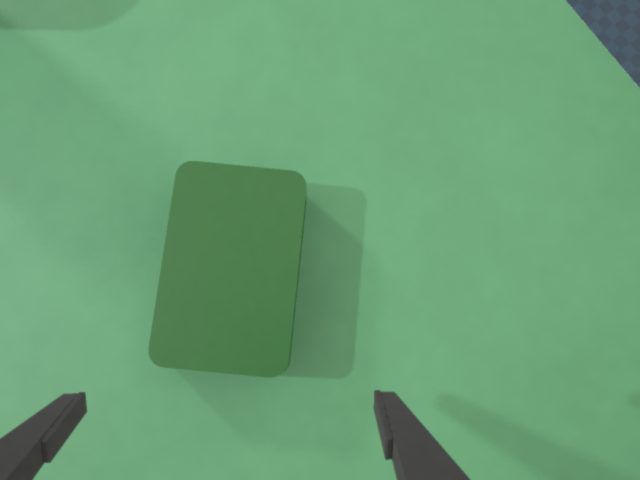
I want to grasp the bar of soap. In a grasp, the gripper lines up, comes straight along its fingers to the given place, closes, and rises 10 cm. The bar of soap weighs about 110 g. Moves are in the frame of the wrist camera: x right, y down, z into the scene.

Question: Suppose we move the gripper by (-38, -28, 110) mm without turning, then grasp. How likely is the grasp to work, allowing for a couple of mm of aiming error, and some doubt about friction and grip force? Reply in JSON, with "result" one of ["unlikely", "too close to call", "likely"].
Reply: {"result": "unlikely"}

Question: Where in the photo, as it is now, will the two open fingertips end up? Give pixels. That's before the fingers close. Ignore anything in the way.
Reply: (103, 271) and (269, 271)

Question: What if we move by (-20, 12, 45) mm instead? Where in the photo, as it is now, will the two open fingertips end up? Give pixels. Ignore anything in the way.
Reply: (84, 397) and (305, 396)

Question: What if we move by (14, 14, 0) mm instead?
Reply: (137, 452) and (423, 450)
